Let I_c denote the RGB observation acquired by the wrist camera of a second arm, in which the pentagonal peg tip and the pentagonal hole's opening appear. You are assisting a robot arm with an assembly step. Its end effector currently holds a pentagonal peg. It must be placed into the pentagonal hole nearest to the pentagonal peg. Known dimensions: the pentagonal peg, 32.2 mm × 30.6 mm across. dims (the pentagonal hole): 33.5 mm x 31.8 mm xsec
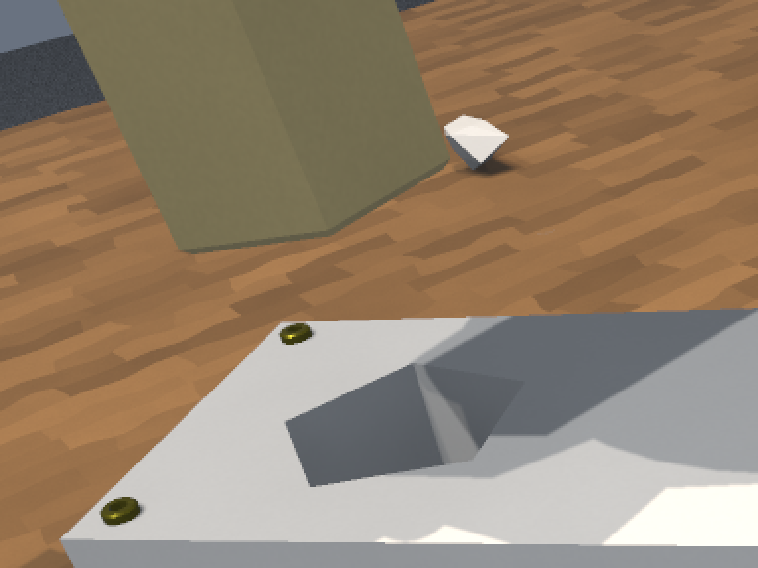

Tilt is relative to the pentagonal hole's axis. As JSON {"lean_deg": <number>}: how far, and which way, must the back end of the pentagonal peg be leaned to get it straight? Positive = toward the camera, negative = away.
{"lean_deg": 3}

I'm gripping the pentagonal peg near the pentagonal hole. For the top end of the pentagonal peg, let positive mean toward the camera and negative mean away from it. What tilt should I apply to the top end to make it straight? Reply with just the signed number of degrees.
3

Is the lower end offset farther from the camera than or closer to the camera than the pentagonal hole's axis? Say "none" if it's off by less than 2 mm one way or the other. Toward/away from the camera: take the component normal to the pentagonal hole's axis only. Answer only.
closer

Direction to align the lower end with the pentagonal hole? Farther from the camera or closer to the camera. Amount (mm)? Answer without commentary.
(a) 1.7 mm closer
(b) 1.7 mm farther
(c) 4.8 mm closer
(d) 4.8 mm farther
d

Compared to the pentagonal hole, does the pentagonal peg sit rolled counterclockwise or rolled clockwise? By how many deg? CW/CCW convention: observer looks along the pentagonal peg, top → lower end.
21° clockwise

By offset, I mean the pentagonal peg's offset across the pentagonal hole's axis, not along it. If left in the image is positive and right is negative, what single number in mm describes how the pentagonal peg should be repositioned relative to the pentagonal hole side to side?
-1.8 mm

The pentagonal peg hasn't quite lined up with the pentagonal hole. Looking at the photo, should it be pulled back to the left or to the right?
It should be pulled back to the right.

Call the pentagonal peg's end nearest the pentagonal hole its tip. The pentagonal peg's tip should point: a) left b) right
a

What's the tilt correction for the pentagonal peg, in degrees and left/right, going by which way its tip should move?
5° left

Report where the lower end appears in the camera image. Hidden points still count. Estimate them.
[316, 200]

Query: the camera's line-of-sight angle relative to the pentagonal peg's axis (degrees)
76

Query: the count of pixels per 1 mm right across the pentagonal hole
7.6

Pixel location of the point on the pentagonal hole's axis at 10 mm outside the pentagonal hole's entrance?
[380, 353]

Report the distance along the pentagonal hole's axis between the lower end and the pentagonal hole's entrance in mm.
32.5 mm

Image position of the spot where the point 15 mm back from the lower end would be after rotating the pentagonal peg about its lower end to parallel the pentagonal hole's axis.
[274, 70]

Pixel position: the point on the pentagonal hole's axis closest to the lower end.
[327, 185]
